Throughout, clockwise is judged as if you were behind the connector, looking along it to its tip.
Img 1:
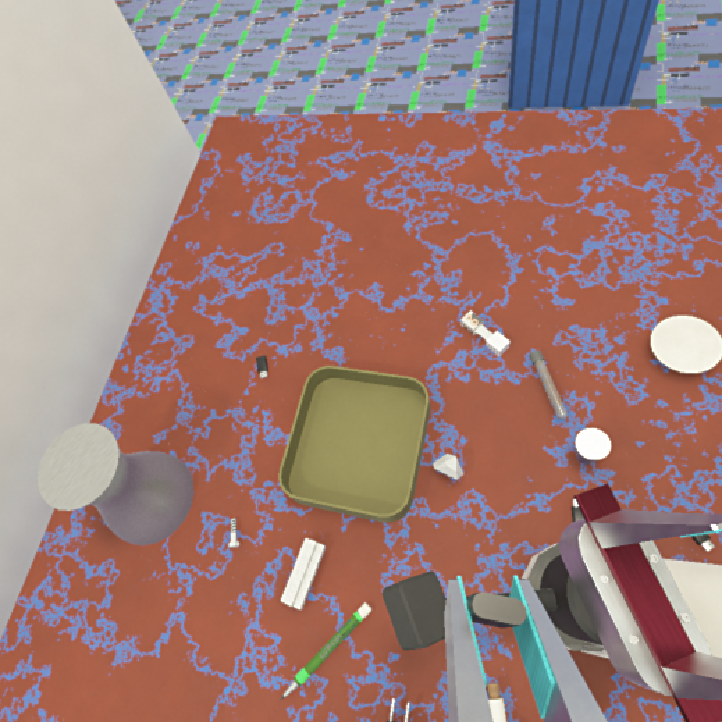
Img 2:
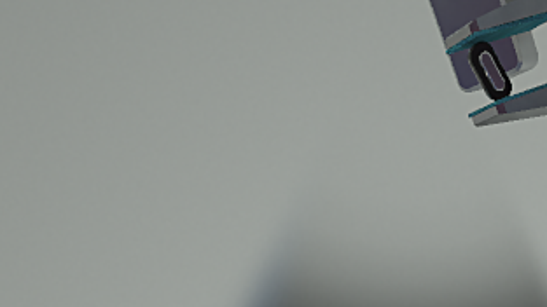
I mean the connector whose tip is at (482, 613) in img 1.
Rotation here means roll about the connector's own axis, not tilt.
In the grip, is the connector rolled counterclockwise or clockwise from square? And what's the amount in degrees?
clockwise, 12°
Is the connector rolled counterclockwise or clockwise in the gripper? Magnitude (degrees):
clockwise, 12°
